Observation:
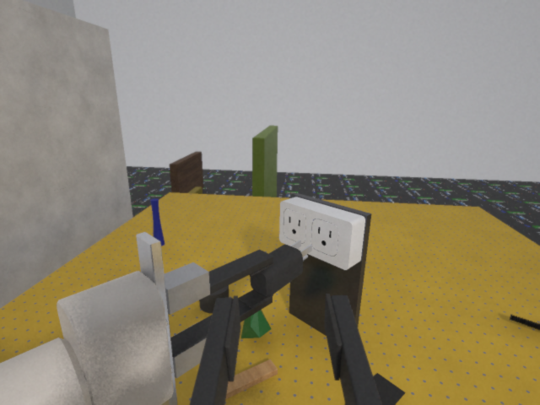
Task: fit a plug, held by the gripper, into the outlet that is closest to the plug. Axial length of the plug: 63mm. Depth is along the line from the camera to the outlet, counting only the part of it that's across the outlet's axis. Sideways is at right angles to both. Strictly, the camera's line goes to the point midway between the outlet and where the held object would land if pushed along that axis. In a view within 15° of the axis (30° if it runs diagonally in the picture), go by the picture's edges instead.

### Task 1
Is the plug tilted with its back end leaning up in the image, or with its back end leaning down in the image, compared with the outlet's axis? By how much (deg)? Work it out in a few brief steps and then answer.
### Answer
Leading end at [306, 250]
50 mm back along its center line: [269, 274]
If it were straight, that would be at [267, 269]
The difference has a component of 5.5 px down in the image
At about 1.25 px/mm, that's 5.5 / 1.25 = 4.4 mm
Its back end leans asin(4.4 / 50) = 5° that way, so its leading end points up in the image
=> 5 degrees down
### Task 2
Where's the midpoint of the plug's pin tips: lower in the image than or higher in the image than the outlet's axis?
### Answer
Lower
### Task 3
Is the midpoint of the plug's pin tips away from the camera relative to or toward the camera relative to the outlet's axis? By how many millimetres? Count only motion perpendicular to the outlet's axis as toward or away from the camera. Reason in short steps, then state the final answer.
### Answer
Leading end at [306, 250], outlet at [324, 237]
Gap along the axis ≈ 18.1 mm
Pushed straight in, it lands at [318, 244]
Its miss has a component of 8.5 px away from the camera
Scale that way ≈ 0.79 px/mm
Offset = 8.5 / 0.79 = 10.8 mm
=> 10.8 mm away
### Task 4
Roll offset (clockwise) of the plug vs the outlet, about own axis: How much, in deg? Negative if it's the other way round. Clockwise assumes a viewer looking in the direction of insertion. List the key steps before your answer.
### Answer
Across its leading end, its midline runs from [306, 257] to [306, 242]
Matched to the outlet, that would run from [306, 257] to [306, 242]
So it's rolled about 0°
=> 0
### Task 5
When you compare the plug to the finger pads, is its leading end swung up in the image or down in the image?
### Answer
Up
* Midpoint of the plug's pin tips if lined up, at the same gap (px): [312, 243]
